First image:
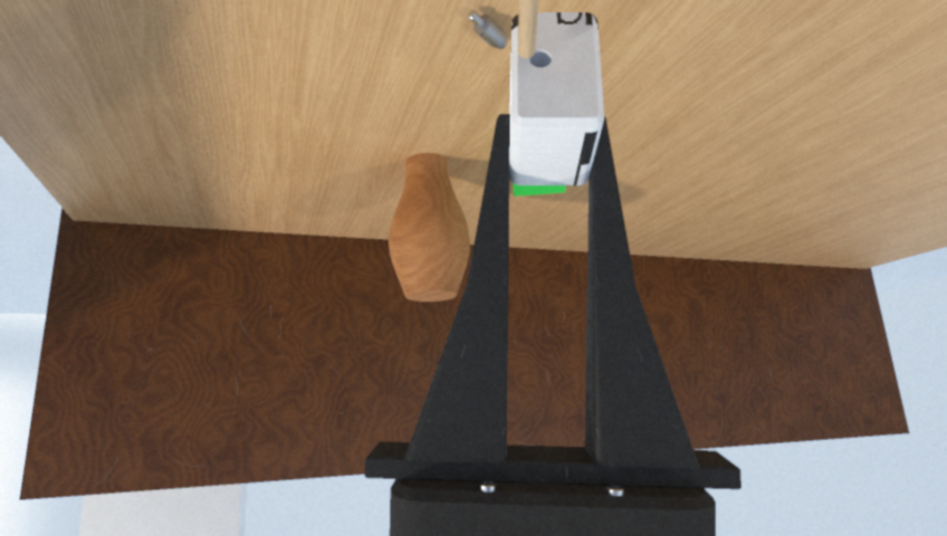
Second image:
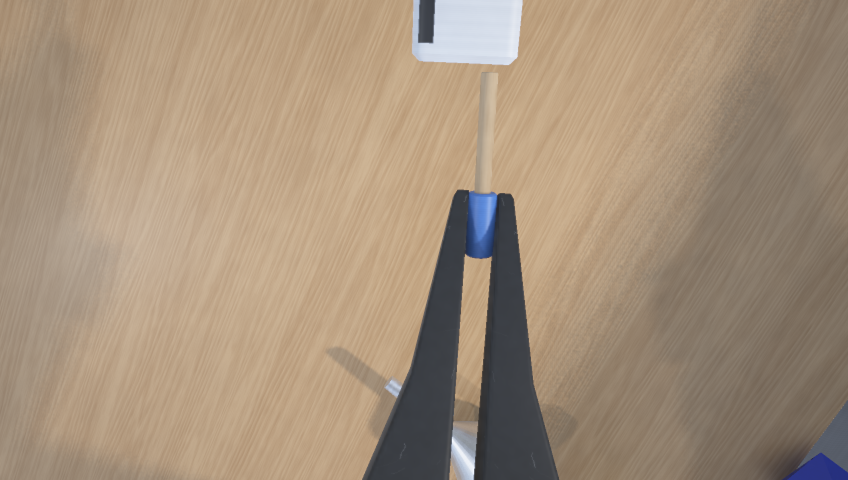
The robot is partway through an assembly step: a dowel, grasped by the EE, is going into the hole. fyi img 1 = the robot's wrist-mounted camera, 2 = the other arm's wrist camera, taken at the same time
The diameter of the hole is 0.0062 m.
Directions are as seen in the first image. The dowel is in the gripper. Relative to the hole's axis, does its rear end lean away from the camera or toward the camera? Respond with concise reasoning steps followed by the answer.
If it were straight, the dowel would be seen about 43° from end-on
It's seen about 38° from end-on
Its rear end leans 43 - 38 = 5° toward the camera, so its tip points away from the camera
Answer: toward
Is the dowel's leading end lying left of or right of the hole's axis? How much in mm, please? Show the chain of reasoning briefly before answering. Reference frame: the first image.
Tip at x=526, y=51, hole at x=540, y=58
Gap along the axis ≈ 2.5 mm
Pushed straight in, it lands at x=526, y=58
Its miss has a component of 14.4 px left
Scale that way ≈ 3.73 px/mm
Offset = 14.4 / 3.73 = 3.9 mm
Answer: left, 3.9 mm
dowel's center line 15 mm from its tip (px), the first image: x=528, y=10
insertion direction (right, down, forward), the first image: [0.04, 0.38, 0.92]
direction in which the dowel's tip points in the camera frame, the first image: [0.06, 0.30, 0.95]
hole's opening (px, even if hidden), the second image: x=475, y=61
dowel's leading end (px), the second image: x=489, y=72
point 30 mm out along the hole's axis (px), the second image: x=467, y=174
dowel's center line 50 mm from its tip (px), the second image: x=478, y=254
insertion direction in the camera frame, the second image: [0.04, -0.94, -0.34]
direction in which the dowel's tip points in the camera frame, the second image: [0.03, -0.97, -0.26]
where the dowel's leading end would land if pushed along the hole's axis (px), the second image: x=490, y=62
